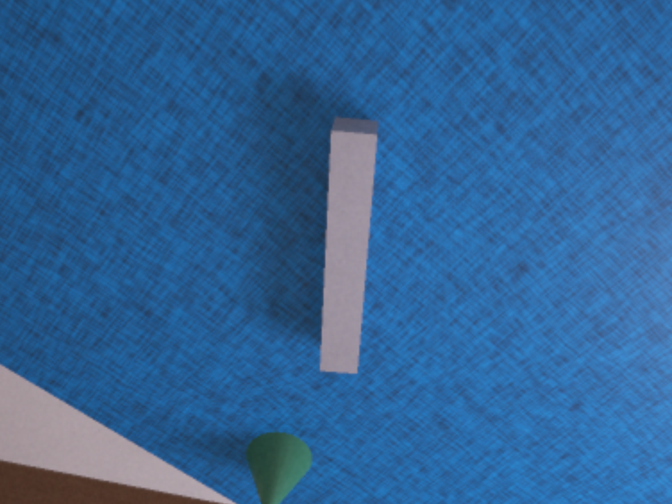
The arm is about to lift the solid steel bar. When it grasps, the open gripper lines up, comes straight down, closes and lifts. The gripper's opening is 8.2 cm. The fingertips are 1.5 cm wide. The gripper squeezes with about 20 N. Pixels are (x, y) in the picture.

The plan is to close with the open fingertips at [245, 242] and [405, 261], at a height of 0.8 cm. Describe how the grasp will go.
It's held firmly, and lifts cleanly.
